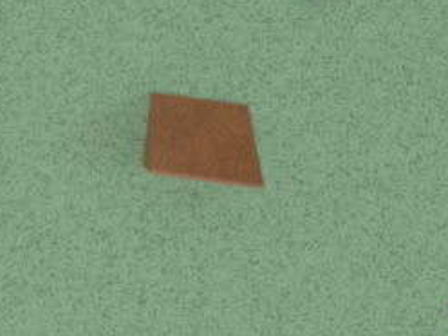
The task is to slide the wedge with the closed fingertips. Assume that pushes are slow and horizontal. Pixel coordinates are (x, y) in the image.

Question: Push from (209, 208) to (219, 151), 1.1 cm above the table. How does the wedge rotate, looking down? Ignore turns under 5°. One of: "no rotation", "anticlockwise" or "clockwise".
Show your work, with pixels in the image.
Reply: In the image, it goes mostly up.
The center of mass is at (198, 147).
The push's line passes right of the center of mass.
Pushing up, right of the center of mass, turns it counterclockwise.
Answer: anticlockwise
